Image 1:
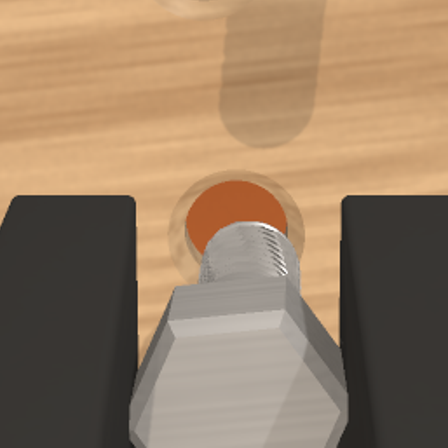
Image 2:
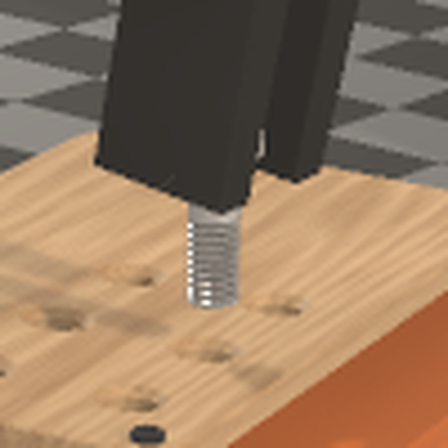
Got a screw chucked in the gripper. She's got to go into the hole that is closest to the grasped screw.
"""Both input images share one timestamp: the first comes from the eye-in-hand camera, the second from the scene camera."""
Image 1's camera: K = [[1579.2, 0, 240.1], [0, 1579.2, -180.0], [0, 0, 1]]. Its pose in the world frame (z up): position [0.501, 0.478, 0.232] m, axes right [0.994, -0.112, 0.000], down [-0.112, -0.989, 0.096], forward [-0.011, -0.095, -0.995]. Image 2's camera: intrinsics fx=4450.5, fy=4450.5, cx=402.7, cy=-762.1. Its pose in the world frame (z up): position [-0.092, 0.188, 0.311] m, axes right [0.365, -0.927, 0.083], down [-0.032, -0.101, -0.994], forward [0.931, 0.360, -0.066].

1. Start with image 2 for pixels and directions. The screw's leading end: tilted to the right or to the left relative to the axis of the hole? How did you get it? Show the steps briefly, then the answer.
Leading end at x=213, y=301
10 mm back along its center line: x=214, y=233
If it were straight, that would be at x=218, y=233
The difference has a component of 4.6 px to the left
At about 6.87 px/mm, that's 4.6 / 6.87 = 0.7 mm
Its rear end leans asin(0.7 / 10) = 4° that way, so its leading end points to the right
Answer: Right
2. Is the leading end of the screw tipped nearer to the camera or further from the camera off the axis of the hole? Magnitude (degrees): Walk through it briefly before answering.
If it were straight, the screw would be seen about 73° from end-on
It's seen about 73° from end-on
Its rear end leans 73 - 73 = 0°
Answer: 0°
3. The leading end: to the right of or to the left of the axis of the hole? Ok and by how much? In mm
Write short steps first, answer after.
Leading end at x=213, y=301, hole at x=205, y=349
Gap along the axis ≈ 6.9 mm
Pushed straight in, it lands at x=209, y=347
Its miss has a component of 3.9 px to the right
Scale that way ≈ 6.86 px/mm
Offset = 3.9 / 6.86 = 0.6 mm
Answer: Right, 0.6 mm
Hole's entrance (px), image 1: x=236, y=236
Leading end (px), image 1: x=250, y=268
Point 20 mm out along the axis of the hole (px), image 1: x=235, y=338
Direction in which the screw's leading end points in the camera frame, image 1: [0.03, -0.04, 1.00]
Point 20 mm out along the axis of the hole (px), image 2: x=216, y=214
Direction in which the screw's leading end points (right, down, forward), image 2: [-0.02, 1.00, 0.07]
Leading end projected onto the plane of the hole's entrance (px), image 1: x=250, y=236
